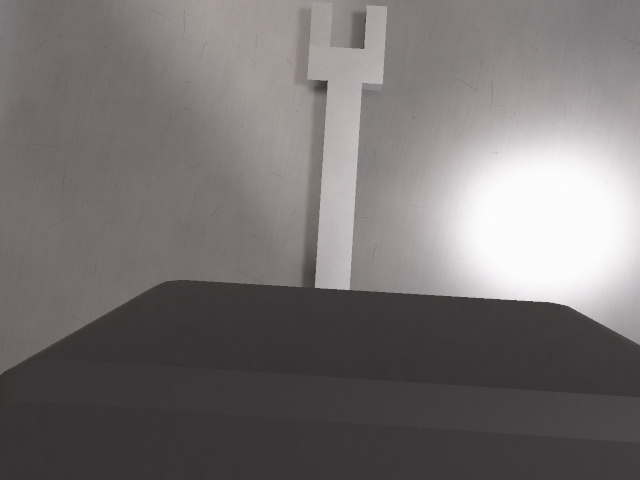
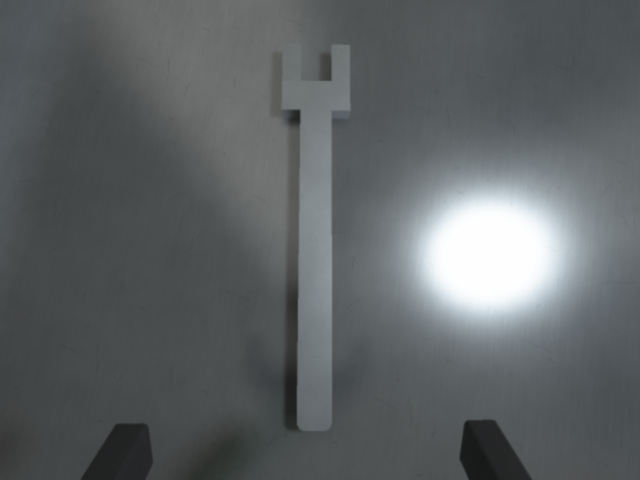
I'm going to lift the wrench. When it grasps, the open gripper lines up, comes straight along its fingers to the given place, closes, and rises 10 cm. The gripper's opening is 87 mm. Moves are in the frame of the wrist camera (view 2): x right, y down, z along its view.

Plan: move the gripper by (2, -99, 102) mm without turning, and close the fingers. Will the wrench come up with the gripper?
No.

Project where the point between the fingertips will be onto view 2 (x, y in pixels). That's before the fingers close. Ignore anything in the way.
(317, 161)

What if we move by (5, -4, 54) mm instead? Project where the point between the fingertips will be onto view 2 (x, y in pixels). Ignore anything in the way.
(324, 366)

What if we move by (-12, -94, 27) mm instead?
(275, 132)

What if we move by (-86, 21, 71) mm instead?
(124, 409)

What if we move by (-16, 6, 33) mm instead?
(267, 413)

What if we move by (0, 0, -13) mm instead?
(304, 469)

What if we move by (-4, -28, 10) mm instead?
(295, 334)

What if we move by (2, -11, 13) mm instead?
(314, 386)
